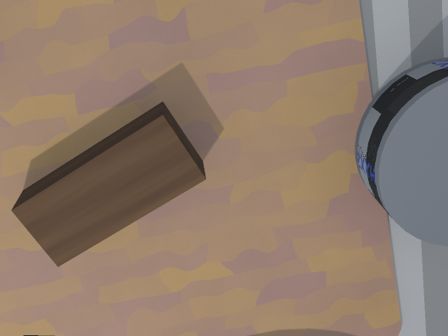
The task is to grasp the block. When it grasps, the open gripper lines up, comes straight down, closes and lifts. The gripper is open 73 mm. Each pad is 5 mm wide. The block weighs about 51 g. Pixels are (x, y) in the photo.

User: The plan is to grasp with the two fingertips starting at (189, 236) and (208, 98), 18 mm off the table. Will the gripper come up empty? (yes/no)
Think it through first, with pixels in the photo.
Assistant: Way in: clear.
The fingers overlap it by 8 mm from their tips.
They only catch its edge, so the first finger pushes it aside.
Answer: yes
